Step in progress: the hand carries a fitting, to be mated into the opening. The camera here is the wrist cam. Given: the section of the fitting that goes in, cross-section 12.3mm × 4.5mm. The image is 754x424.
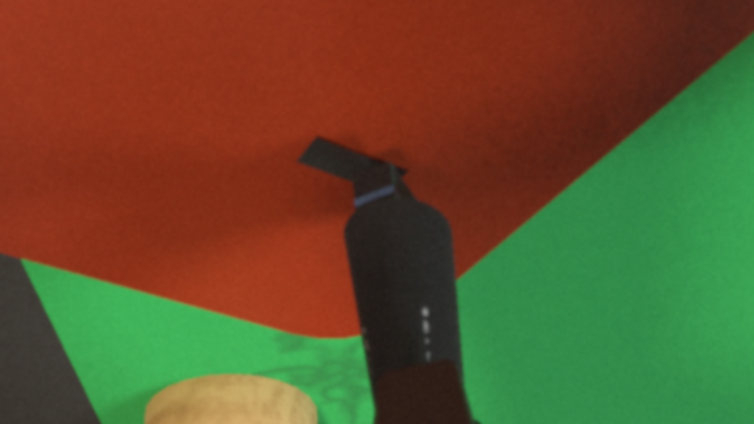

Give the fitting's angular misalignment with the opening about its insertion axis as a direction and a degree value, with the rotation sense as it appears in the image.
clockwise 31.4 deg

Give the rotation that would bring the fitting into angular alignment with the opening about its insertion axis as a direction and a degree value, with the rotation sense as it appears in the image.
anticlockwise 31.4 deg

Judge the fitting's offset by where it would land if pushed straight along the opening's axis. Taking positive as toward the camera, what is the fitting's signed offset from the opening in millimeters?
-0.7 mm

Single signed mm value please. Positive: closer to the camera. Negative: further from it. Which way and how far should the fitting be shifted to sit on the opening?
0.7

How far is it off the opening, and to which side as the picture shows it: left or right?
4.2 mm to the right

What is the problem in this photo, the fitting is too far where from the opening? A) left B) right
B

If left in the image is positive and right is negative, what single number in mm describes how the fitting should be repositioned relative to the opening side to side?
+4.2 mm

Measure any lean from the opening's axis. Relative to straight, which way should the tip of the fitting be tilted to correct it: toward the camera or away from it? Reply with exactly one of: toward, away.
away
